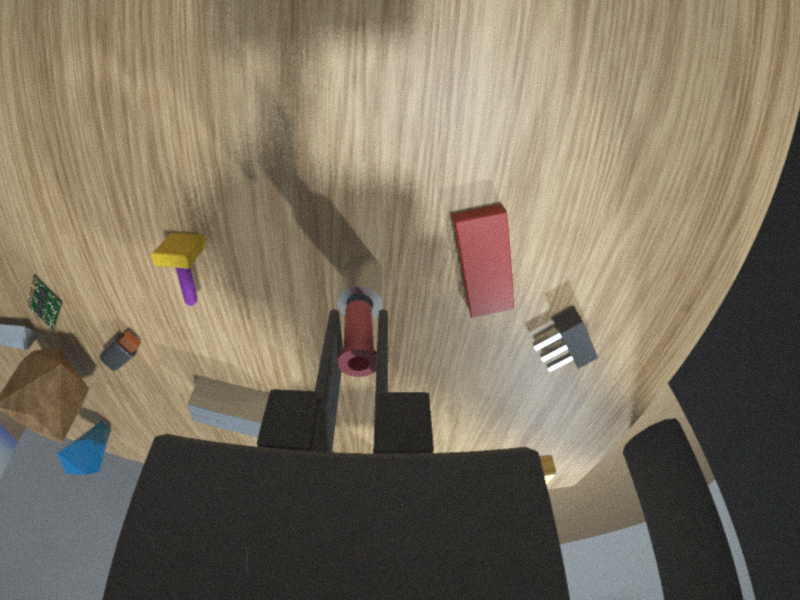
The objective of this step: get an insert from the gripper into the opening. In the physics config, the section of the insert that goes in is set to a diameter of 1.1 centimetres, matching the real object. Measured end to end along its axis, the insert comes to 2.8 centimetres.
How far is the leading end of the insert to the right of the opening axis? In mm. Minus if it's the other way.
0

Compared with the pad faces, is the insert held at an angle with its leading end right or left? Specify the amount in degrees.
Left, 4°

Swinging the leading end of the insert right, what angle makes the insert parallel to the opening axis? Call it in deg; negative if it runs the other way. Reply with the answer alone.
4

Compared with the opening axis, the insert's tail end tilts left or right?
Right
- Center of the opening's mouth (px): (359,304)
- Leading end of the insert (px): (358,311)
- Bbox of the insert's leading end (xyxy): [345, 300, 372, 321]
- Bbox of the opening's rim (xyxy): [345, 293, 373, 315]
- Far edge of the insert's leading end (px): (357,321)
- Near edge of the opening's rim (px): (360,293)
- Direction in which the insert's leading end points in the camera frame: [-0.07, -0.63, 0.78]
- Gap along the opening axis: 3 mm
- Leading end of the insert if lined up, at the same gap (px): (359,309)
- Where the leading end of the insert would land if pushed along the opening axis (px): (359,305)
